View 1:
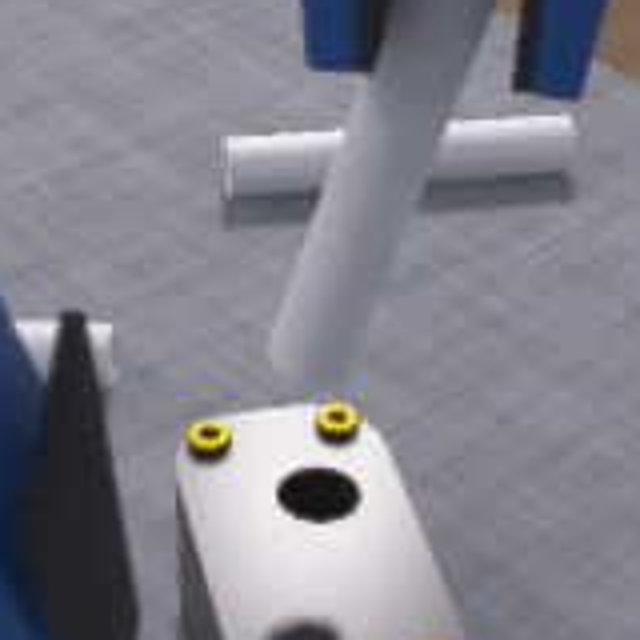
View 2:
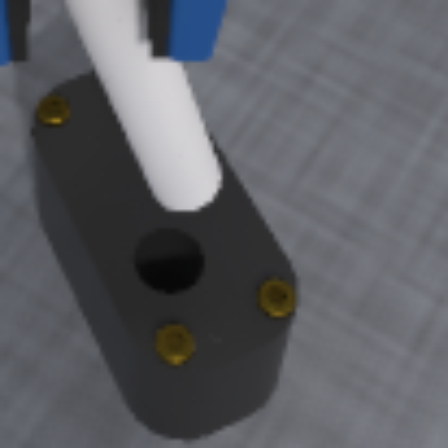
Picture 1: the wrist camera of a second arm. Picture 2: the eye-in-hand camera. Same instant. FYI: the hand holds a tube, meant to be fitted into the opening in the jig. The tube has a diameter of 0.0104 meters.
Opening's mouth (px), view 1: (318, 494)
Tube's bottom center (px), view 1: (309, 360)
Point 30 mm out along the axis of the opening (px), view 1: (327, 304)
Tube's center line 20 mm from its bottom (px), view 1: (359, 227)
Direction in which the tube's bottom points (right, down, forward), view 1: [-0.30, 0.66, 0.69]
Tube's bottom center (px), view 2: (185, 179)
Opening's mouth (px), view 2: (168, 260)
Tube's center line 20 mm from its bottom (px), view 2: (154, 105)
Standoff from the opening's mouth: 22 mm
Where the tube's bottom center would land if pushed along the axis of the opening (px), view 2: (179, 253)
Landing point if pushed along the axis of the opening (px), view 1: (304, 498)

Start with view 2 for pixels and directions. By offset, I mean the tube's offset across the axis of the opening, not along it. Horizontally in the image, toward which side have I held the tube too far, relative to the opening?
The right.

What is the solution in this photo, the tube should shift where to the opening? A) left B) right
A

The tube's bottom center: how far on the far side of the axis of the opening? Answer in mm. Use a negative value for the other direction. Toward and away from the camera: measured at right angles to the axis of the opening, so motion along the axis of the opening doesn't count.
+1

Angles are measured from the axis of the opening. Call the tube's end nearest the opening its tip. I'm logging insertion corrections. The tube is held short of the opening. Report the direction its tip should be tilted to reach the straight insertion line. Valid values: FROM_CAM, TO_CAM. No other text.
TO_CAM

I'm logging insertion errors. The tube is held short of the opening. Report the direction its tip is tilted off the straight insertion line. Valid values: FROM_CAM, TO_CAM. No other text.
FROM_CAM

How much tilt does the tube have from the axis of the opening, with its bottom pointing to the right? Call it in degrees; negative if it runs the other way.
+14.4

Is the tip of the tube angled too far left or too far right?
Too far right

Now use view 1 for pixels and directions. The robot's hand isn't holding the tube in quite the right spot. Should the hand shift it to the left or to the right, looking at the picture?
It should shift it to the right.

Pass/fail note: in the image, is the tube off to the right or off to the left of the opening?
Off to the left

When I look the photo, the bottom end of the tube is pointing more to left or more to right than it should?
left

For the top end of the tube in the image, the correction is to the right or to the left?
left
